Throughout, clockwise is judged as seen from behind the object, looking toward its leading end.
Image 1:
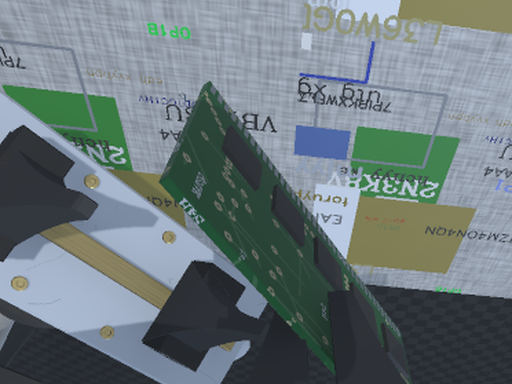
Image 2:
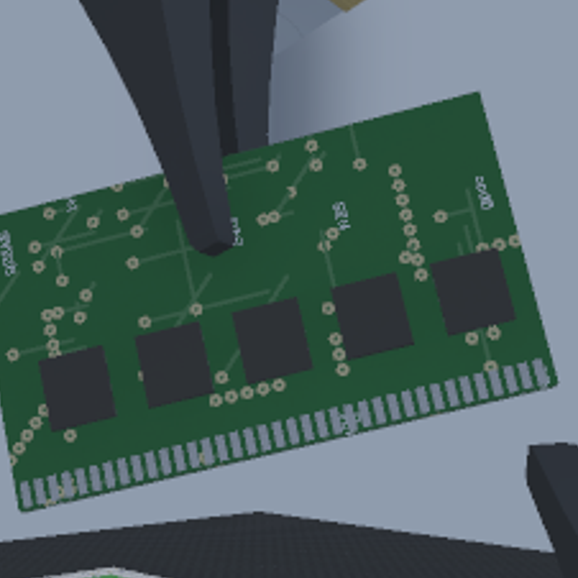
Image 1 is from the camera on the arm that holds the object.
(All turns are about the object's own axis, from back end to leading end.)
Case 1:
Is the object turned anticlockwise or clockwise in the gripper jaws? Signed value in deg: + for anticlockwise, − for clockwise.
+30.3

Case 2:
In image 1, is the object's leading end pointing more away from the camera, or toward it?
away

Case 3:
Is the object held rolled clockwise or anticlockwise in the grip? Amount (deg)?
anticlockwise, 30.3°
